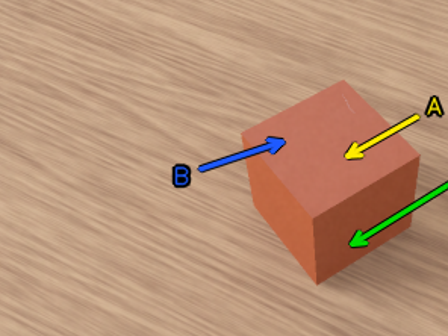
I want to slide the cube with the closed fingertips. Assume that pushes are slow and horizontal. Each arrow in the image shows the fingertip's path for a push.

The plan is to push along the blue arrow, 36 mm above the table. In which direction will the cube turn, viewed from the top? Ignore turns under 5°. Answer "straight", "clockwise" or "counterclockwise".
clockwise
